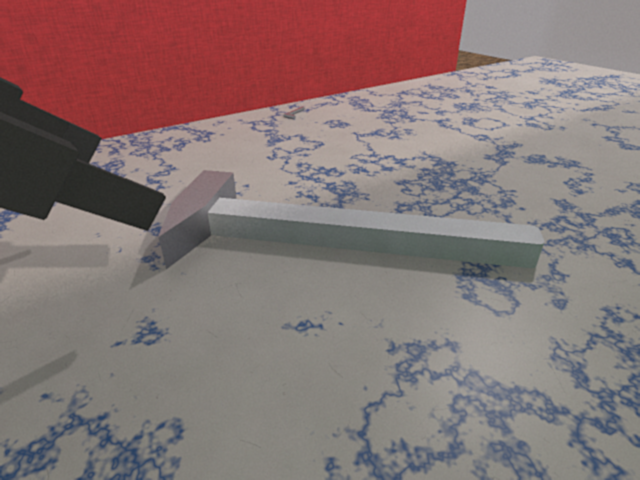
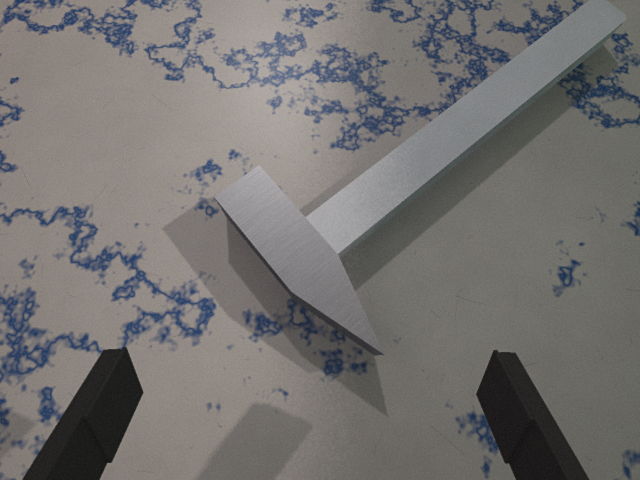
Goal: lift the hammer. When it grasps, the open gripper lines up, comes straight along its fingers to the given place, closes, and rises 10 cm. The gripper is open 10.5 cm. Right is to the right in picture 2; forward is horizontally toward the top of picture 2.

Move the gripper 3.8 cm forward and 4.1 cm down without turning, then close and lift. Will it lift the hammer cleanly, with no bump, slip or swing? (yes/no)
yes

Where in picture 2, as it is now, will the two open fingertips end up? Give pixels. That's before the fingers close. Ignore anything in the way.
(191, 275) and (429, 278)
